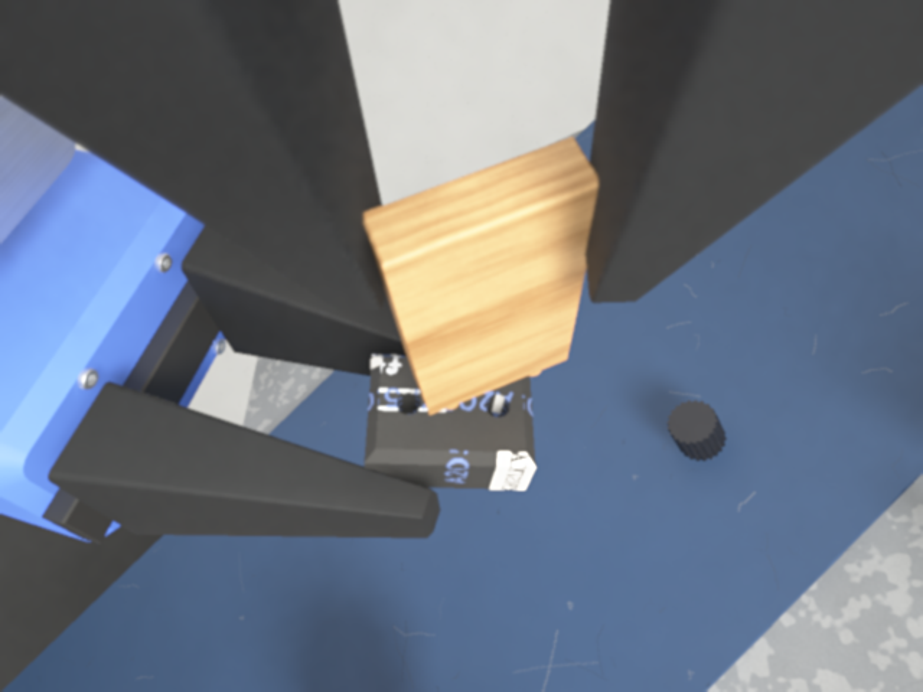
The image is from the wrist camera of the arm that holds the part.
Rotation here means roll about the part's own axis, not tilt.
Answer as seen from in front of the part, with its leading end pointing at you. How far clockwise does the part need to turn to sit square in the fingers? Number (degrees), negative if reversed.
-21.9
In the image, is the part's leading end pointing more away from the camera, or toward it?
away
